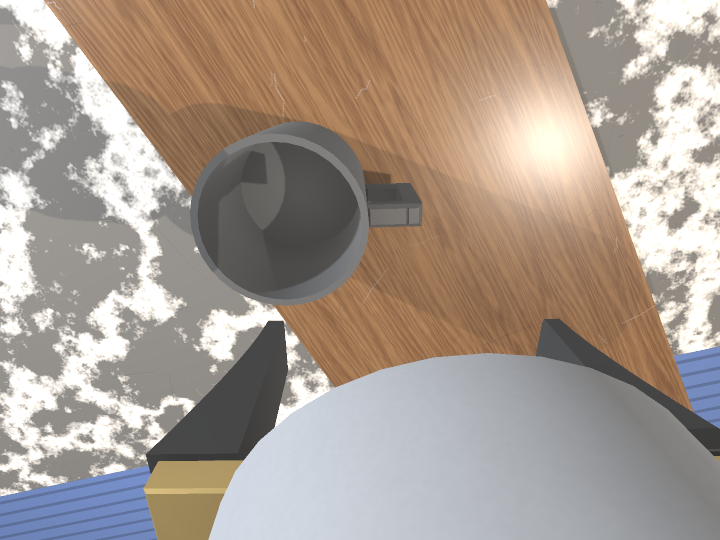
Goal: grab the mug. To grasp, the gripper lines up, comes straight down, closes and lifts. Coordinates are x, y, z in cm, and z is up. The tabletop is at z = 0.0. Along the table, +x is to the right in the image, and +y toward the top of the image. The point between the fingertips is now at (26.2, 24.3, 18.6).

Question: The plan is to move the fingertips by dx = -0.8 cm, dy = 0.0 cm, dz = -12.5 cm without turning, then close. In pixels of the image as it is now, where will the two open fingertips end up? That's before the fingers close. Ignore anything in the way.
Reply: (306, 218) and (431, 217)

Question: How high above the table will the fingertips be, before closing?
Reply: 6.1 cm

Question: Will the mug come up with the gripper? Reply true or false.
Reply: true

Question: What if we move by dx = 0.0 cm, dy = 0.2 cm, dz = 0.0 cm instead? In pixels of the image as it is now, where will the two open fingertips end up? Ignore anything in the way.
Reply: (285, 338) and (539, 337)

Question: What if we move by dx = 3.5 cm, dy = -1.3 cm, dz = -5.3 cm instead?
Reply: (398, 298) and (567, 297)

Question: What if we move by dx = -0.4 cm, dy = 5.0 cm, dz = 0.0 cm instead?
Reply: (254, 149) and (558, 148)

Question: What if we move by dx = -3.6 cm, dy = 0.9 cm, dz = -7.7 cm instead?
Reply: (227, 228) and (385, 227)
